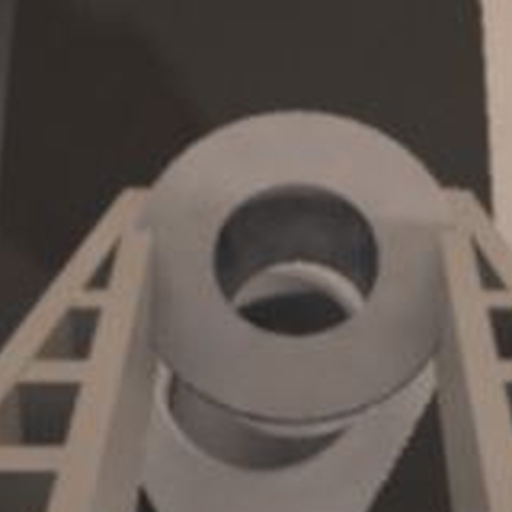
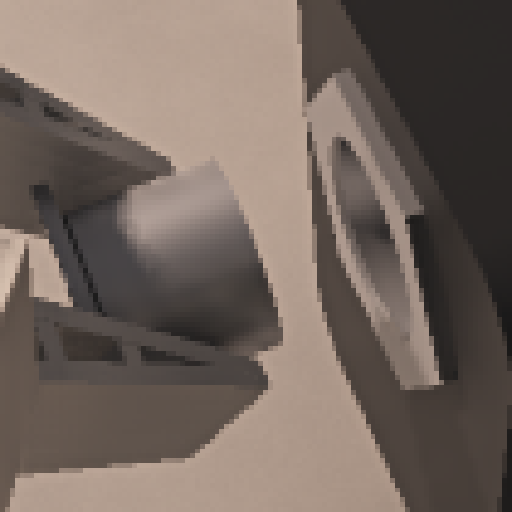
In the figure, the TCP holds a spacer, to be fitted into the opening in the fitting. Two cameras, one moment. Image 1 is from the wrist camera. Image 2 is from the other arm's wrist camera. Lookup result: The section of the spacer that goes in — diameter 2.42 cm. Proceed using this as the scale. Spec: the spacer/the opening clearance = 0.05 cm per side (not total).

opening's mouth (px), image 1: (263, 365)
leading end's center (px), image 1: (297, 330)
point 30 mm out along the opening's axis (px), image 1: (259, 286)
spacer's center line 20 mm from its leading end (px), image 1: (296, 264)
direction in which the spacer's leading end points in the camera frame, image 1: [-0.01, 0.44, 0.90]
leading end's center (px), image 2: (246, 251)
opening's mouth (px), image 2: (369, 239)
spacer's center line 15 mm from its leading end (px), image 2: (130, 295)
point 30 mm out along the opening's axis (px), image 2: (135, 318)
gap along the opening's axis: 15 mm
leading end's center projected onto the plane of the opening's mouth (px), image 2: (357, 214)
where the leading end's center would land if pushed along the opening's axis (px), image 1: (296, 365)

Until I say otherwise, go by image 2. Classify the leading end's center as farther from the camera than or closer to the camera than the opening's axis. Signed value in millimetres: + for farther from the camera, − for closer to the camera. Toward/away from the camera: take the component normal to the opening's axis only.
2

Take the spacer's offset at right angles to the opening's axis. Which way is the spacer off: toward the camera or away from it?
Away from the camera, 2 mm.

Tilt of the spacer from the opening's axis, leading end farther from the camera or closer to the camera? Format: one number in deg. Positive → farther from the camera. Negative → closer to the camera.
-2

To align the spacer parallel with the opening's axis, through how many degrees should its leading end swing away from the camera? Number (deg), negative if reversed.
2

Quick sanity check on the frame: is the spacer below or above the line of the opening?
Above

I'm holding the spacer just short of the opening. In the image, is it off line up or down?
up

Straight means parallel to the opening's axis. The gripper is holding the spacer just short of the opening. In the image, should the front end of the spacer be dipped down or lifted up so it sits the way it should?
down

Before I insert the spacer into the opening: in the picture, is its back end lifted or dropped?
Dropped
